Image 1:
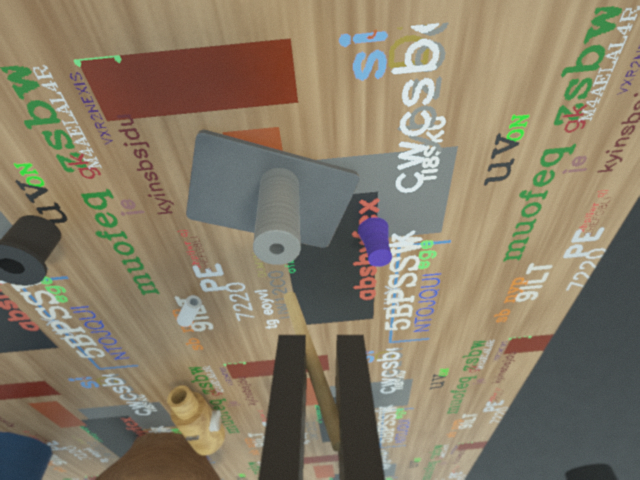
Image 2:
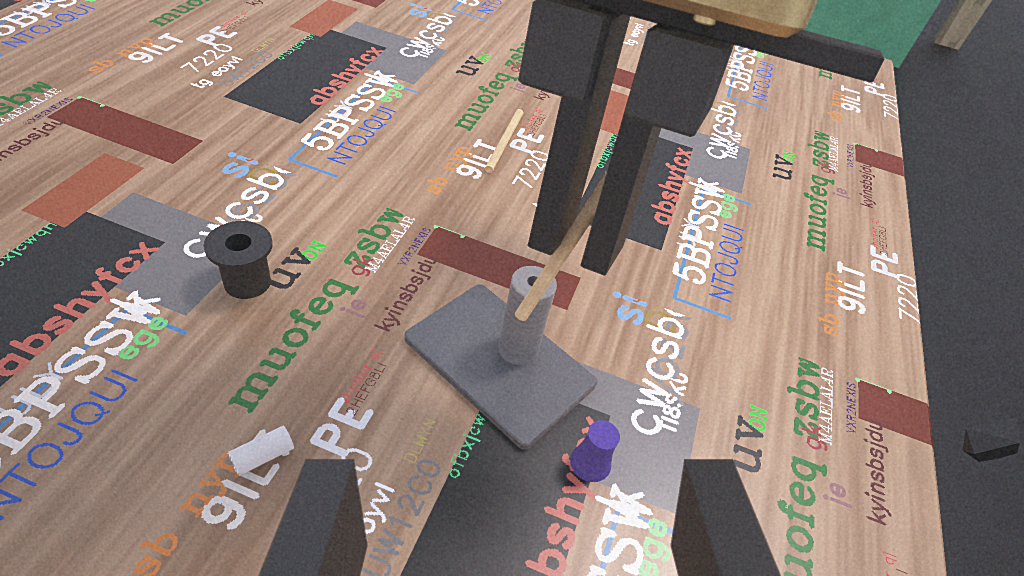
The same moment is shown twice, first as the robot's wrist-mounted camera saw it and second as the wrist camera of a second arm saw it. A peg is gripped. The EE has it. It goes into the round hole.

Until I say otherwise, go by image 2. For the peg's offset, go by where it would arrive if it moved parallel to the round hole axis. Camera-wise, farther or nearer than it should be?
Nearer
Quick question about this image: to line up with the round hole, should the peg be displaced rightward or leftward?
It should be displaced rightward.
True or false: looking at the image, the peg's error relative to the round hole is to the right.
False
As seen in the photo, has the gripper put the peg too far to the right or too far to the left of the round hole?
It has put it too far to the left.
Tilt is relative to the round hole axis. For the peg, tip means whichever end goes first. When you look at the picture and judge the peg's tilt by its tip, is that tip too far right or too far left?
The tip is too far left.
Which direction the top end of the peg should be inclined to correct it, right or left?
It should be inclined to the left.
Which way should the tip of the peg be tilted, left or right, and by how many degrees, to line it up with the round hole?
Right, 16 degrees
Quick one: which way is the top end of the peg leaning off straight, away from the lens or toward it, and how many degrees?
Away from the lens, 9°
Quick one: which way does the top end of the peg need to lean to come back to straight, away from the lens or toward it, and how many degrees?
Toward the lens, 9°
